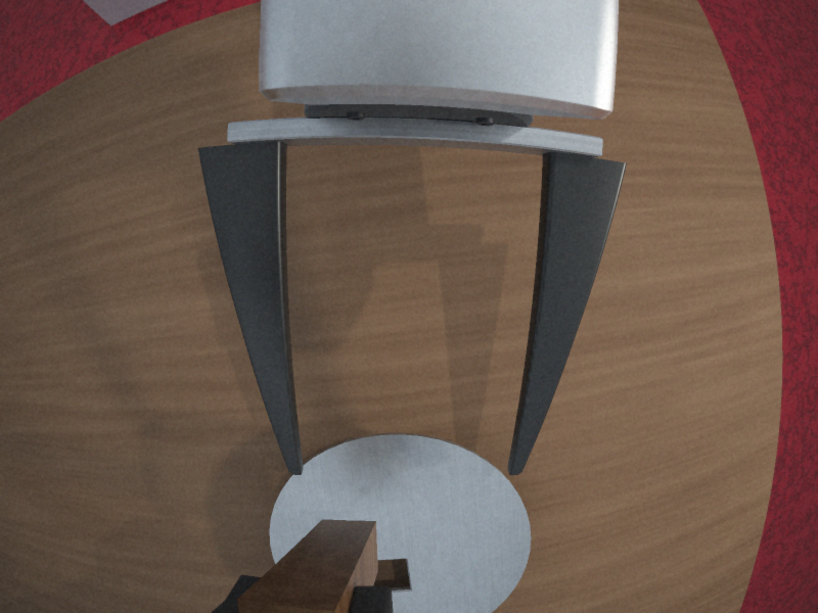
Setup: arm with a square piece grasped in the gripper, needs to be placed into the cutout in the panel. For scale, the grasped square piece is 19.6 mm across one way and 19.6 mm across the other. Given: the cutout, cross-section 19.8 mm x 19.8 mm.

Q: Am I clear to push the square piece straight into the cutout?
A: No. Tilt the square piece's tail end 4° right and 16° farther from the camera, pivoting on its tip. Twist it 5° counterclockwise, as seen from its tail end. Shift the square piece 17 mm right and 39 mm farther from the camera. Then slide it straight in.

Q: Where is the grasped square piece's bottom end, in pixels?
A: (350, 545)

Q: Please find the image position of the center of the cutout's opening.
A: (387, 576)

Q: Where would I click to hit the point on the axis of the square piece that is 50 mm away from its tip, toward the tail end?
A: (317, 601)

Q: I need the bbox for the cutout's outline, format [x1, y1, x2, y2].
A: [363, 559, 410, 592]

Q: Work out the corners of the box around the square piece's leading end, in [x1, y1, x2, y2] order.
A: [322, 519, 378, 570]

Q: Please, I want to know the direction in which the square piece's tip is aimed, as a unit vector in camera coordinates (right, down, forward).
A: [0.03, 0.27, 0.96]

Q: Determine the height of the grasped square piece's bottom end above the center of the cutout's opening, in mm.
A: 34 mm

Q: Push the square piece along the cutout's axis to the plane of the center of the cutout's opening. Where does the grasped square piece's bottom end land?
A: (361, 503)
